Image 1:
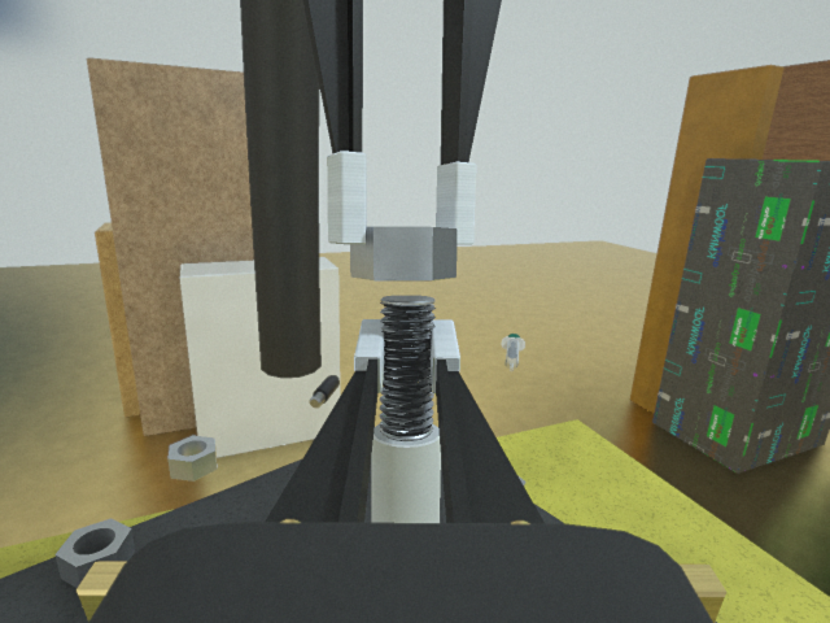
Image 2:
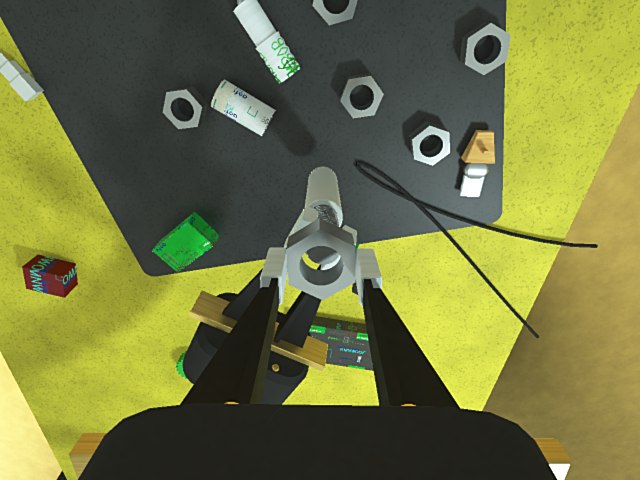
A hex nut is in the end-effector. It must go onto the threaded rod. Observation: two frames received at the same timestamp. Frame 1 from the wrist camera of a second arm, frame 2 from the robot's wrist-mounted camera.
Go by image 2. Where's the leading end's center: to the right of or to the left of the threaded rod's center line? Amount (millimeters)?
Left, 1 mm

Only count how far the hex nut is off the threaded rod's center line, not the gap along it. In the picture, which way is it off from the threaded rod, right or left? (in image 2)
left

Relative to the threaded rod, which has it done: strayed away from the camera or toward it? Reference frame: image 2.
toward

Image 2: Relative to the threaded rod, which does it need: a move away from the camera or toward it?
away

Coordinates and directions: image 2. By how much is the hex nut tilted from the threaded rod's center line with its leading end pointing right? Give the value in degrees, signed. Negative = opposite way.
0
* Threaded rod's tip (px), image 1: (408, 298)
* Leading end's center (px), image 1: (403, 277)
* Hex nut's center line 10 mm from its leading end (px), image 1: (403, 248)
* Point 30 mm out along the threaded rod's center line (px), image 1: (409, 210)
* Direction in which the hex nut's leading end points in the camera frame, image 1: [-0.01, 0.99, 0.13]
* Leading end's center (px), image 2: (321, 251)
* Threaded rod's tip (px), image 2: (323, 248)
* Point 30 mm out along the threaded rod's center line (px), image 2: (323, 275)
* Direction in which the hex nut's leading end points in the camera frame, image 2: [0.00, -0.37, 0.93]
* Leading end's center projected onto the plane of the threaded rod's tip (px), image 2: (321, 246)
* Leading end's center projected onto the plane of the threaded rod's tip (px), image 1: (403, 297)
